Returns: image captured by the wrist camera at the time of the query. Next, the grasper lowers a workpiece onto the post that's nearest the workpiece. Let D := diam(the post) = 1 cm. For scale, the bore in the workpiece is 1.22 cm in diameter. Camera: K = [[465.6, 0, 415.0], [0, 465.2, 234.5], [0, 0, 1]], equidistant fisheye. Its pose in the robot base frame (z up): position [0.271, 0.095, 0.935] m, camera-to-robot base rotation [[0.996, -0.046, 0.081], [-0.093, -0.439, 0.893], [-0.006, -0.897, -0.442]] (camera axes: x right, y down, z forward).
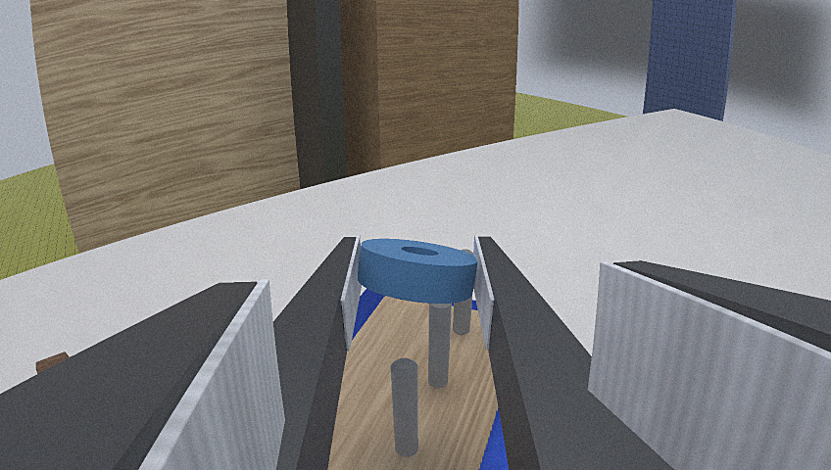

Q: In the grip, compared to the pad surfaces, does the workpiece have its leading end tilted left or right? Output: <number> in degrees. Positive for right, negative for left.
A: -8
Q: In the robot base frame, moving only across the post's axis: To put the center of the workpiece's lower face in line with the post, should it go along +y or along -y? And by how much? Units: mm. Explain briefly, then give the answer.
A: Move right ≈ -4.1 mm, along [1.00, -0.07, 0.00]
Move farther from the camera ≈ -0.1 mm, along [0.07, 1.00, 0.00]
y: -4.1 × -0.07 + -0.1 × 1.0 = 0.2 mm
=> +y, 0.2 mm
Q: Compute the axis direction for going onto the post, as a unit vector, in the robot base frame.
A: [0.00, 0.00, -1.00]
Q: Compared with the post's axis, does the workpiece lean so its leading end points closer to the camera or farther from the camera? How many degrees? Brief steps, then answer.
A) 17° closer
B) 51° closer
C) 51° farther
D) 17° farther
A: Leading end at (414, 285)
10 mm back along its center line: (419, 255)
If it were straight, that would be at (414, 258)
The difference has a component of 4.5 px farther from the camera
At about 1.53 px/mm, that's 4.5 / 1.53 = 2.9 mm
Its rear end leans asin(2.9 / 10) = 17° that way, so its leading end points closer to the camera
=> A
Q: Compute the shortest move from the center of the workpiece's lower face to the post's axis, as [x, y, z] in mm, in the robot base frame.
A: [-4.1, 0.2, 0.0]
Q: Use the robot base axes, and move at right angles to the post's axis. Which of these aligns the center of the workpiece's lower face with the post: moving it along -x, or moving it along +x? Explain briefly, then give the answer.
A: Move right ≈ -4.1 mm, along [1.00, -0.07, 0.00]
Move farther from the camera ≈ -0.1 mm, along [0.07, 1.00, 0.00]
x: -4.1 × 1.0 + -0.1 × 0.07 = -4.1 mm
=> -x
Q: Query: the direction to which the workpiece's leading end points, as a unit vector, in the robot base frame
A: [-0.17, -0.29, -0.94]
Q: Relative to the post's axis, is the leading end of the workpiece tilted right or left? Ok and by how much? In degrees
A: Left, 9°
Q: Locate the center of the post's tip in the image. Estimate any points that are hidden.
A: (404, 363)
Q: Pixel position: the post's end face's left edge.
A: (395, 363)
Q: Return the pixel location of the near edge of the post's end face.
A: (404, 369)
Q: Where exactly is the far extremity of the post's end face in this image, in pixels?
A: (404, 357)
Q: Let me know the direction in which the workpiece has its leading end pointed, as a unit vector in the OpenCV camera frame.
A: [-0.14, 0.98, 0.15]
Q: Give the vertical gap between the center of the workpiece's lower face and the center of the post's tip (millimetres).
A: 33.7 mm
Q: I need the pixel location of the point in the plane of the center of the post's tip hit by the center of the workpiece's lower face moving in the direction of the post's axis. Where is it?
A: (415, 363)
